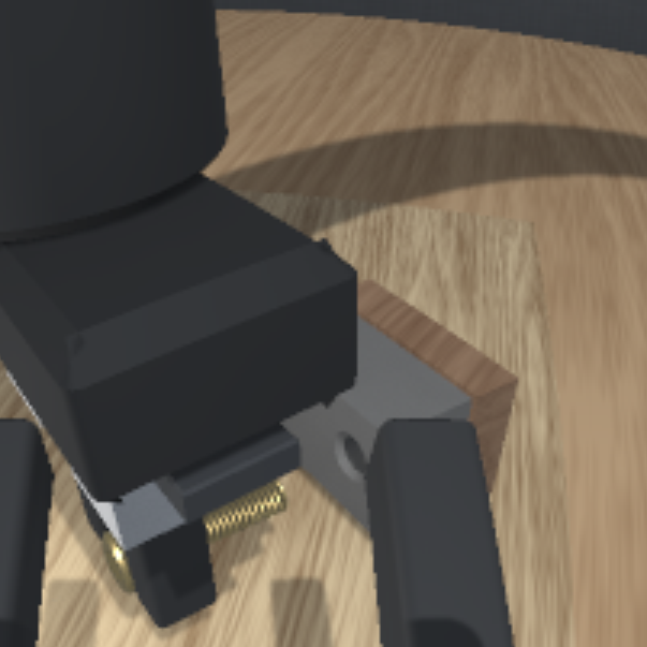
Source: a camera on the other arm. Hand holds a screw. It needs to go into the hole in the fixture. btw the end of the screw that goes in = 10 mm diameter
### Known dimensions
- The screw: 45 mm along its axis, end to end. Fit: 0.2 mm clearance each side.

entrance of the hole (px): [350, 456]
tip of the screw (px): [277, 492]
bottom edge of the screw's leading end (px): [285, 510]
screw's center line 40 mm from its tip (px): [133, 556]
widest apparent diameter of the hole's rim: 39 px
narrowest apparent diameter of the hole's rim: 19 px
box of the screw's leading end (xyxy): [267, 475, 288, 510]
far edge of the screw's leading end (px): [270, 496]
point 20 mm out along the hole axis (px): [286, 485]
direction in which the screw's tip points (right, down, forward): [0.87, -0.35, 0.35]
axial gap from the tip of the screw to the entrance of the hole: 22.8 mm
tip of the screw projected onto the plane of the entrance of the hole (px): [350, 460]
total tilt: 0°
